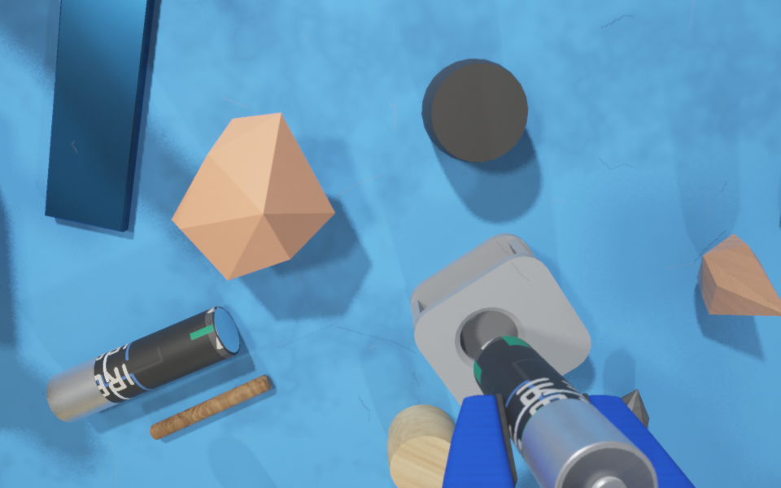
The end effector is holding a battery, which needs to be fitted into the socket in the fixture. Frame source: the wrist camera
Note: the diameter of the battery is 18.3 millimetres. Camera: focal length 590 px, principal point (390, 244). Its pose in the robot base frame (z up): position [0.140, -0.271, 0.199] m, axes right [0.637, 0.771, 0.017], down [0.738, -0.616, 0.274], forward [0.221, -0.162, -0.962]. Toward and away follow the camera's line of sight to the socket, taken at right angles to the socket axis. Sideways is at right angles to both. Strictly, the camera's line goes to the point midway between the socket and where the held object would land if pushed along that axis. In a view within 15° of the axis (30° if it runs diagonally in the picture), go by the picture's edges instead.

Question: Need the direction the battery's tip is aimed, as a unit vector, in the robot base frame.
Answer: [0.08, -0.14, -0.99]
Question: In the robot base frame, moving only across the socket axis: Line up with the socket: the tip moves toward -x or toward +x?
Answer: +x
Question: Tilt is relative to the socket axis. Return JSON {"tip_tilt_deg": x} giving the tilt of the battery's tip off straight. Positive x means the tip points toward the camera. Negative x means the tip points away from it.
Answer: {"tip_tilt_deg": -7}
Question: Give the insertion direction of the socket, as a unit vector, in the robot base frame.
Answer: [0.00, 0.00, -1.00]
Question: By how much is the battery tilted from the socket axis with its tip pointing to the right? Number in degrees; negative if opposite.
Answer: -7
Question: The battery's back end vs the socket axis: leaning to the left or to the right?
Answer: right
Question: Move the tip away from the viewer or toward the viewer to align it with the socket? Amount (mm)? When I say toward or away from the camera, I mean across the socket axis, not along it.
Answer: away, 2.1 mm
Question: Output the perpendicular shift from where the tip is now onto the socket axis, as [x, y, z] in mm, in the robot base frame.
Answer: [1.8, -1.6, 0.0]
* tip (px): (505, 367)
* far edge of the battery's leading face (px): (517, 395)
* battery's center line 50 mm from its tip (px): (573, 451)
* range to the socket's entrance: 19.2 cm
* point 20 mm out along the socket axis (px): (502, 370)
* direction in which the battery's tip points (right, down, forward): [-0.07, -0.12, 0.99]
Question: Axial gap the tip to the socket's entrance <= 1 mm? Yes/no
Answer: no
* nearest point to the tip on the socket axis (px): (504, 374)
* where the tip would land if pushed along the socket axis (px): (490, 333)
